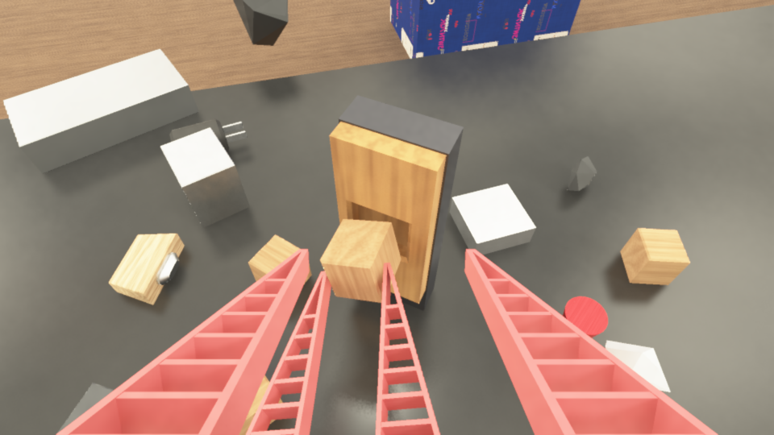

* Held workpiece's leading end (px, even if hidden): (373, 238)
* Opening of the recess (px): (378, 233)
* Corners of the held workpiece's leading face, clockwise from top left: (346, 219), (390, 222), (399, 256), (357, 252)
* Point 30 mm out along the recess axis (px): (351, 279)
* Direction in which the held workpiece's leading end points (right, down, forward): [0.31, -0.66, 0.68]
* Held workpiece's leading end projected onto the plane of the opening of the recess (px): (376, 232)
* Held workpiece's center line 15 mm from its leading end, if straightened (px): (359, 260)
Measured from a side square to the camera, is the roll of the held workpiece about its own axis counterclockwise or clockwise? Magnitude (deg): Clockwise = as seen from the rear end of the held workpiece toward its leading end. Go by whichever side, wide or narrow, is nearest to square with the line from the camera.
30 deg counterclockwise
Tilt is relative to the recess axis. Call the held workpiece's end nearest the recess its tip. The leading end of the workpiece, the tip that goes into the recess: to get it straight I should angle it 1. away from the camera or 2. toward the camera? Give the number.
2
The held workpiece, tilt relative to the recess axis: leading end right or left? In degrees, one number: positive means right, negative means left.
-4
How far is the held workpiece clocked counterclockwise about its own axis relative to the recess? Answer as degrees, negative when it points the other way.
16
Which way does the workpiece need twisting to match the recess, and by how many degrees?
Clockwise, 16°
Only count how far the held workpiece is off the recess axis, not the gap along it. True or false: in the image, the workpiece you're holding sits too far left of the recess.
True
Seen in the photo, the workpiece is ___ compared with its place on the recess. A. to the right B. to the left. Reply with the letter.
B
